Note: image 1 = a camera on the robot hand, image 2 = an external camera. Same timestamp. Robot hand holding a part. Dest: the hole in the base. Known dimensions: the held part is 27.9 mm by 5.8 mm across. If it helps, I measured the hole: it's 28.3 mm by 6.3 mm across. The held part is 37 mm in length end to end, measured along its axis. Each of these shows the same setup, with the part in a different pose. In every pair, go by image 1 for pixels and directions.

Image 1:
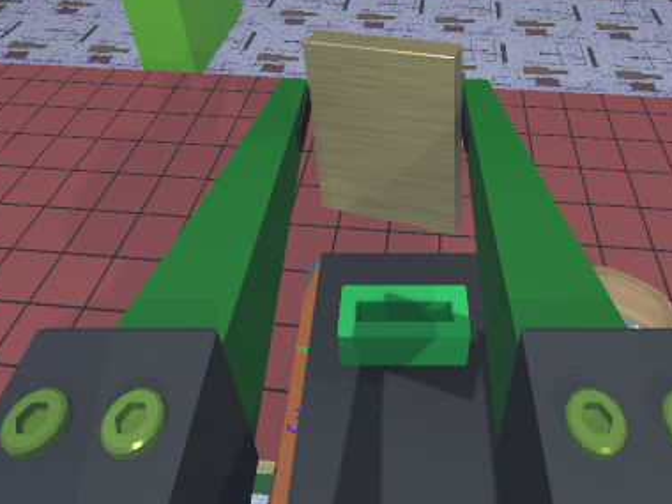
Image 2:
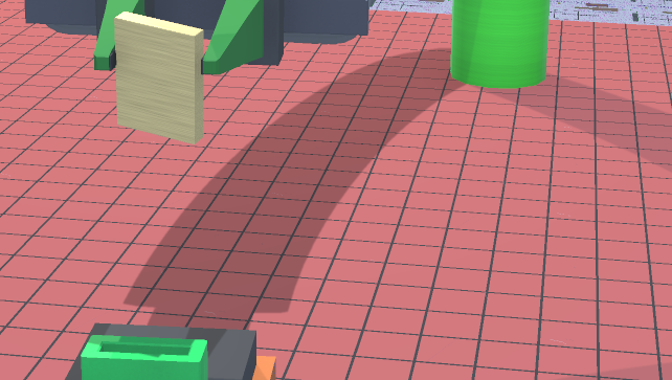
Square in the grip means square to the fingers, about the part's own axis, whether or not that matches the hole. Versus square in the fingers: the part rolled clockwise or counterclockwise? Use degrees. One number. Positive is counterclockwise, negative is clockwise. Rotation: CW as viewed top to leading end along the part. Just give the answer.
-20

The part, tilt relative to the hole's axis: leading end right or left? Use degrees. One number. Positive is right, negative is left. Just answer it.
2

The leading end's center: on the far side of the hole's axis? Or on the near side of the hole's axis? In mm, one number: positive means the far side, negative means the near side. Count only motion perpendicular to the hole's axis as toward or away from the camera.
-19.2

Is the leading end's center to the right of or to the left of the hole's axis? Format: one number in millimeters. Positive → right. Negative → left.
-3.0

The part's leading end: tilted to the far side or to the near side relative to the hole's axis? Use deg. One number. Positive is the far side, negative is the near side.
-10

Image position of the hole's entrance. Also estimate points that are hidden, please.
(404,309)

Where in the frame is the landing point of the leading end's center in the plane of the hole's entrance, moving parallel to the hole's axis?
(393,378)

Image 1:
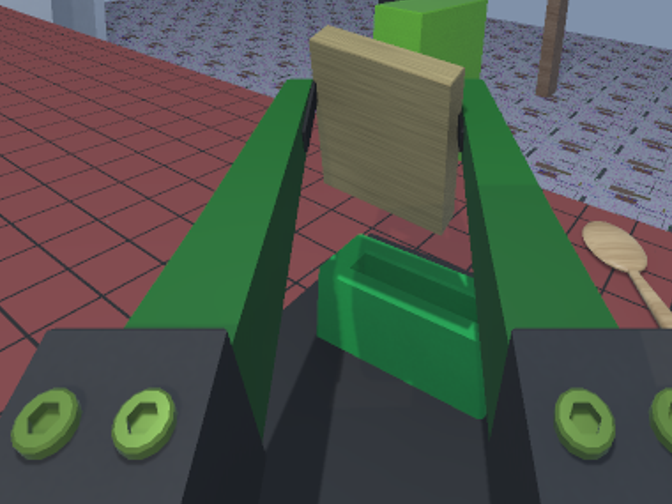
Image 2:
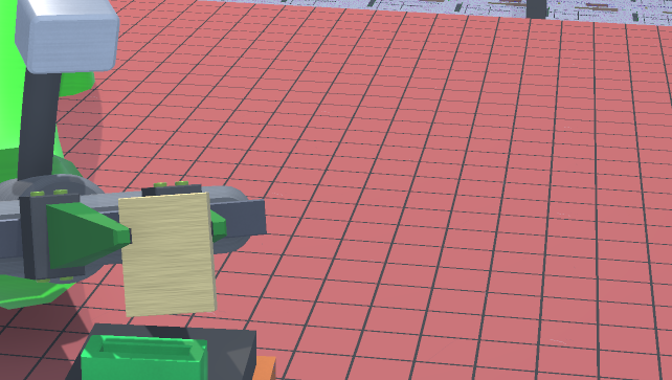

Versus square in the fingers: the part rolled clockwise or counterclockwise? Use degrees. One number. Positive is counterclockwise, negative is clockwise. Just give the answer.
-29

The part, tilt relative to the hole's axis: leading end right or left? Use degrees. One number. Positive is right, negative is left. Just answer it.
3

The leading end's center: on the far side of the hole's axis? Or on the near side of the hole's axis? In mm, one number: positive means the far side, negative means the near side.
7.0

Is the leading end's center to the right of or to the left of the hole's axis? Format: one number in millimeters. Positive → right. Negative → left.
-7.2

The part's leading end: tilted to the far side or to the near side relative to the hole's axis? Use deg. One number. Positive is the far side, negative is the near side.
20

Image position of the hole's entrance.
(416,282)

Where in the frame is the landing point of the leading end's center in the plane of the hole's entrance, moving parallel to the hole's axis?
(383,258)

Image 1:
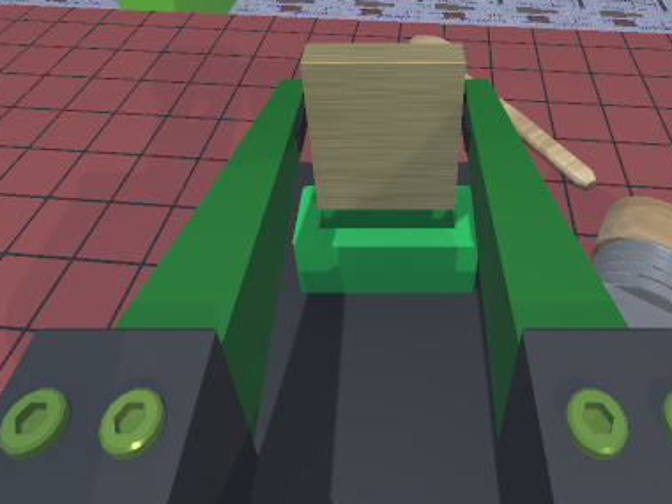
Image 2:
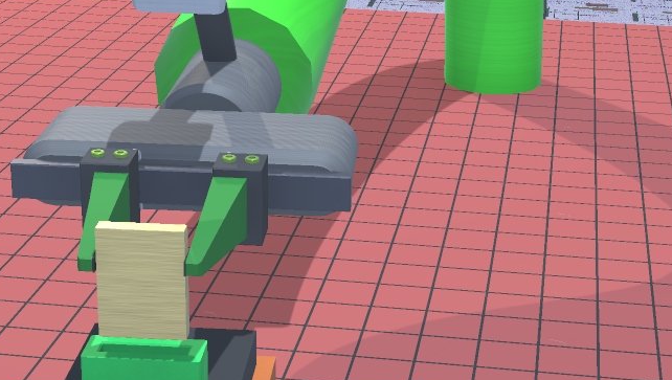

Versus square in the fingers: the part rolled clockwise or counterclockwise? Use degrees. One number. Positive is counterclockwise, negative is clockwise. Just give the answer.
0

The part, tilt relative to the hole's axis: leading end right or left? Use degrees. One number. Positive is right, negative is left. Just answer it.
0

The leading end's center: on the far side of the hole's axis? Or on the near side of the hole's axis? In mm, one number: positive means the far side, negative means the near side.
0.0

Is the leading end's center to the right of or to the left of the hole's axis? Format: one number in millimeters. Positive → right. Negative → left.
0.0

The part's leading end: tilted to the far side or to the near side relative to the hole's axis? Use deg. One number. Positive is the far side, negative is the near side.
0

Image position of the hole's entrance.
(386,214)

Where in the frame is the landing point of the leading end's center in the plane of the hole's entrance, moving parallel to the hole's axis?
(386,214)
